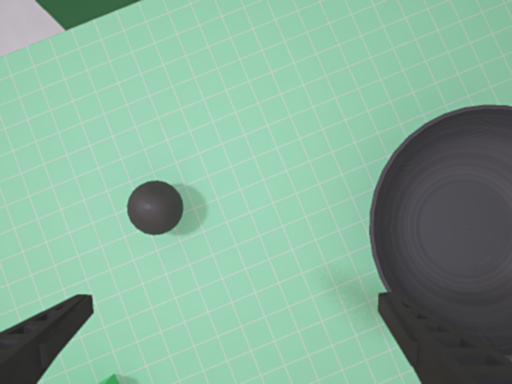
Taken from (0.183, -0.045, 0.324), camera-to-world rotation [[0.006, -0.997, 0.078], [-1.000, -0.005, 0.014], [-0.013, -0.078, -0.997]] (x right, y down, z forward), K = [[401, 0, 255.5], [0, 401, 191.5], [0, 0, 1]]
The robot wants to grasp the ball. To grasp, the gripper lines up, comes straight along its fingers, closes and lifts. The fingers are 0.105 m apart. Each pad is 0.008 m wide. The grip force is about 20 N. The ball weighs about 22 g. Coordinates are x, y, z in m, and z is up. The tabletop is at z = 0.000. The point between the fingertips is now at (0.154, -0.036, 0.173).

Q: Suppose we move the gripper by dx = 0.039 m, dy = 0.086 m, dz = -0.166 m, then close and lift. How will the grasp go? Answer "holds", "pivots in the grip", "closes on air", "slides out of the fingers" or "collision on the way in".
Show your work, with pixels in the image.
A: Open fingertips: (75, 210) and (207, 209)
Their height above the table: 0.007 m
Way in: clear.
The fingers overlap it by 0.033 m from their tips.
Width at the pads: 0.040 m
Once gripped, the pads press on it about 10° from head-on.
Weight: about 22 g
Center of mass: (155, 207)
The pads can hold that.
Answer: holds

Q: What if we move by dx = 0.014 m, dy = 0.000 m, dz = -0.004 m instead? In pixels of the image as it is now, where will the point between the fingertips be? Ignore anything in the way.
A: (236, 262)

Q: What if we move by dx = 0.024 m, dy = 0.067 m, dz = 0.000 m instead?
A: (58, 235)

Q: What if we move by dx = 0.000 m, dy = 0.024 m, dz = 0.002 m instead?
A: (168, 302)

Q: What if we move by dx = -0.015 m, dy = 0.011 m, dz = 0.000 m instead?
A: (205, 344)
